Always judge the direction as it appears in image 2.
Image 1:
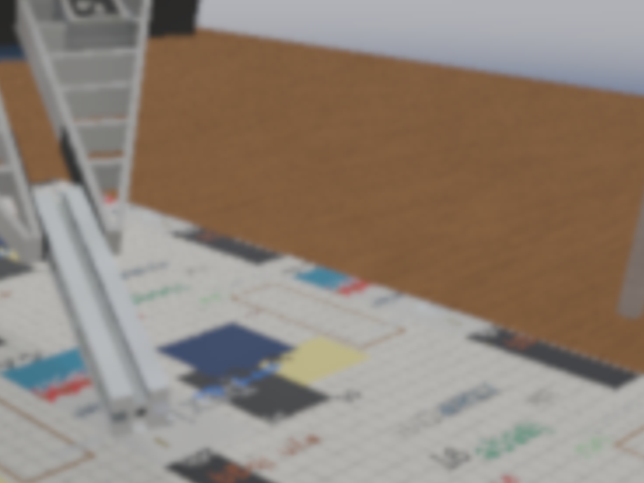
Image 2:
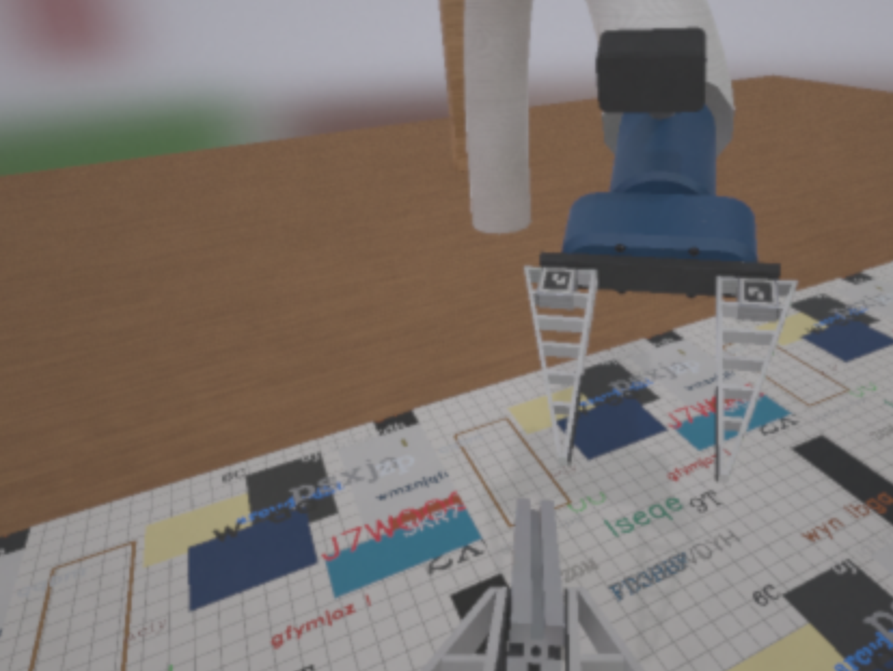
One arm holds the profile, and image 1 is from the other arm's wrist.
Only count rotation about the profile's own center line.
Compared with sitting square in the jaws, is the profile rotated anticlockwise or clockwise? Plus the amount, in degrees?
6° clockwise
